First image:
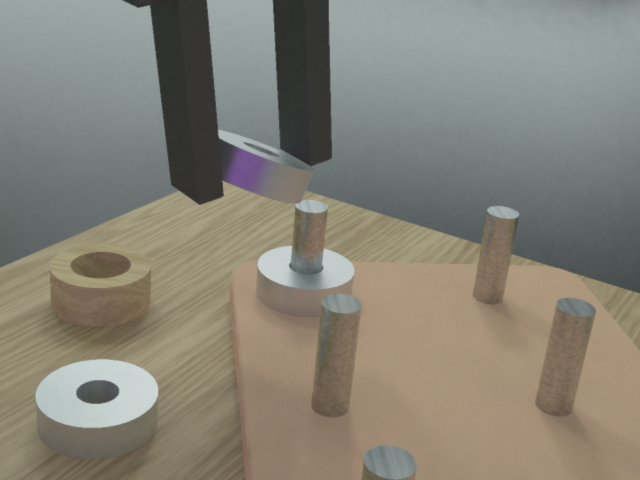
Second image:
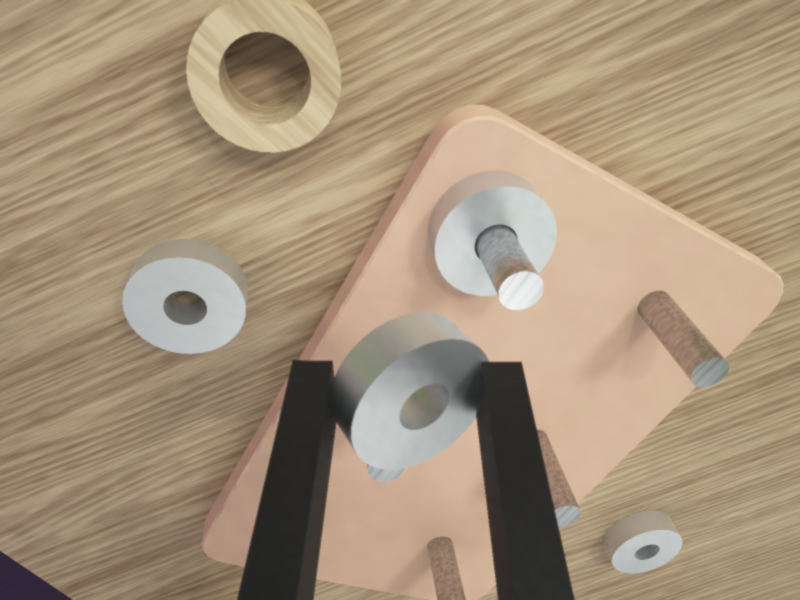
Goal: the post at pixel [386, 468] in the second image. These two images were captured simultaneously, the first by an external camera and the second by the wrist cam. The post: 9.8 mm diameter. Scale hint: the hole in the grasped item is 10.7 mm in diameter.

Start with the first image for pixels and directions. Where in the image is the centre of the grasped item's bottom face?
(249, 182)

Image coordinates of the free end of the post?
(341, 303)

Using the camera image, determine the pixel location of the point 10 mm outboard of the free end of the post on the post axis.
(345, 266)

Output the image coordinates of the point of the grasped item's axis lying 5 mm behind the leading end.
(255, 165)

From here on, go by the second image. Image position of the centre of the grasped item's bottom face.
(399, 376)

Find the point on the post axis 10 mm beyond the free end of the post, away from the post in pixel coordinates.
(391, 501)

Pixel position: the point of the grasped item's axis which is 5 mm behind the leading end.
(412, 392)

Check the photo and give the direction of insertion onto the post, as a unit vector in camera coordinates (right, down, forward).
[-0.14, -0.57, 0.81]

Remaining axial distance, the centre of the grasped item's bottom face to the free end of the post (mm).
14.9 mm

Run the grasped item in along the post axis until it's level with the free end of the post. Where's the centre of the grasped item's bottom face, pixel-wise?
(390, 330)

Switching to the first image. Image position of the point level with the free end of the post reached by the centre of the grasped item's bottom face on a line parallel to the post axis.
(246, 232)

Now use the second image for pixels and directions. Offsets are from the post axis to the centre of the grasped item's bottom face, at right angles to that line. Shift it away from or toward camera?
Away

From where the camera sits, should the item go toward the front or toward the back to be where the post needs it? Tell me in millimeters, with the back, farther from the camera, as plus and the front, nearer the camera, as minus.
+44.0 mm

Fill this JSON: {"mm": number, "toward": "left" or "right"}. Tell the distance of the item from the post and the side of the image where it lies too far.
{"mm": 6.4, "toward": "right"}

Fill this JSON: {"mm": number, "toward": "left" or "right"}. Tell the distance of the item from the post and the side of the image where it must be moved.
{"mm": 6.4, "toward": "left"}

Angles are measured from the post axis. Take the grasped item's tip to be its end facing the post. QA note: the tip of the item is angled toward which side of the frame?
Left

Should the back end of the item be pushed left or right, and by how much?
Left, 21°

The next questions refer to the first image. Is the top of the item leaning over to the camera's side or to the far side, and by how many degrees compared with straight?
To the far side, 13 degrees.
